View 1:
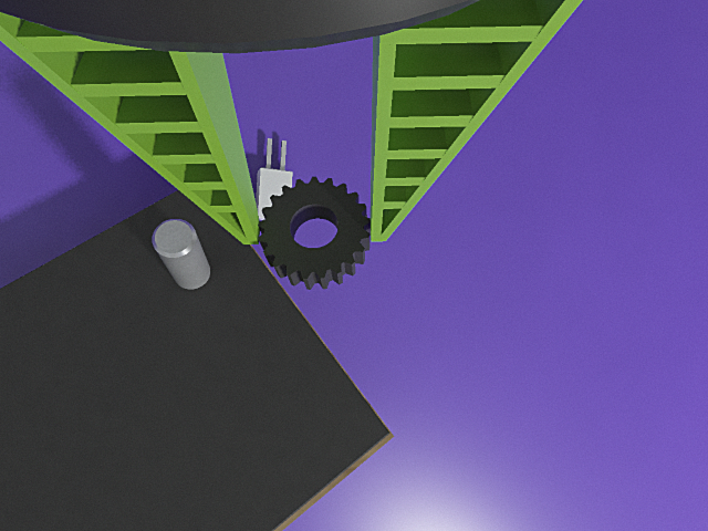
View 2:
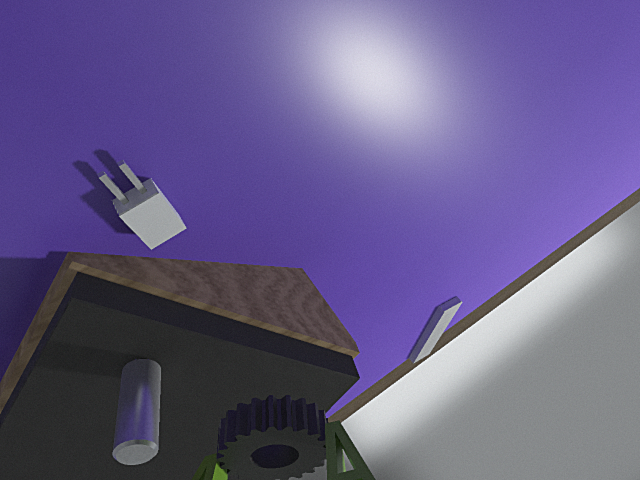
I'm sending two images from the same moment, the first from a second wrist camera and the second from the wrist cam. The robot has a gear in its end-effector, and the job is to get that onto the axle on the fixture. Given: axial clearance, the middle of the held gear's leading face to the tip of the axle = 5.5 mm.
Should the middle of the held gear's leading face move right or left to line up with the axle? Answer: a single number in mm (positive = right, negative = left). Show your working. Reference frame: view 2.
Leading end at (274,425), axle at (135,454)
Gap along the axis ≈ 5.5 mm
Pushed straight on, it lands at (270,405)
Its miss has a component of 137.9 px right
Scale that way ≈ 4.26 px/mm
Offset = 137.9 / 4.26 = 32.4 mm
Answer: -32.4
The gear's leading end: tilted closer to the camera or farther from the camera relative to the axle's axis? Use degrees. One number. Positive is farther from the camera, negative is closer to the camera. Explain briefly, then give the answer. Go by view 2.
Leading end at (274,425)
10 mm back along its center line: (274,468)
If it were straight, that would be at (281,466)
The difference has a component of 1.2 px farther from the camera
At about 2.42 px/mm, that's 1.2 / 2.42 = 0.5 mm
Its back end leans asin(0.5 / 10) = 3° that way, so its leading end points closer to the camera
Answer: -3
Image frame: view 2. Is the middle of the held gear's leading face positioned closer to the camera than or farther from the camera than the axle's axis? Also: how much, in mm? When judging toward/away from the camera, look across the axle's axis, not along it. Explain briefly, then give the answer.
View 2: leading end at (274,425), axle at (135,454)
View 1: leading end at (317,239), axle at (173,236)
Let g be the gap along the axis, d the offset away from view 2's camera, and s the offset to the right in view 2
s ≈ 32.4 mm
In view 2 it looks -3.8 mm out along the axis: 0.86 g + 0.51 d - 0.07 s = -3.8
In view 1 it looks 29.1 mm across the axis (right is positive): -0.8 d + 0.6 s = 29.1
Solving: g = 5.4 mm, d = -12.1 mm
Answer: 12.1 mm closer
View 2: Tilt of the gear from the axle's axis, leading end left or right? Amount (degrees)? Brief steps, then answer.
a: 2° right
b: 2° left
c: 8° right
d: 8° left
Leading end at (274,425)
10 mm back along its center line: (274,468)
If it were straight, that would be at (281,466)
The difference has a component of 6.3 px left
At about 4.56 px/mm, that's 6.3 / 4.56 = 1.4 mm
Its back end leans asin(1.4 / 10) = 8° that way, so its leading end points right
Answer: c
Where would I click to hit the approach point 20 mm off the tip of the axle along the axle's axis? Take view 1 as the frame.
(153,197)
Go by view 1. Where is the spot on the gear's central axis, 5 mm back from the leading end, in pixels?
(315,230)
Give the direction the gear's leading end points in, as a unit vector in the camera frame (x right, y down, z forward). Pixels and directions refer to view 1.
[0.03, 0.36, 0.93]
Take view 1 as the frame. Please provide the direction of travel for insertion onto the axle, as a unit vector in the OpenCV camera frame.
[-0.12, 0.35, 0.93]
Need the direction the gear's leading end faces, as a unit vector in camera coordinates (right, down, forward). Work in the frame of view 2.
[-0.10, -0.62, 0.77]
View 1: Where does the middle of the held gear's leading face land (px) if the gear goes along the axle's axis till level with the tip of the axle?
(315,248)
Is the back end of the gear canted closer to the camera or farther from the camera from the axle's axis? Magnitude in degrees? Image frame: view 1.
2° farther
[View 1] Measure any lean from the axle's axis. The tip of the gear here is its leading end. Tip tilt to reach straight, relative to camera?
2° away from the camera.
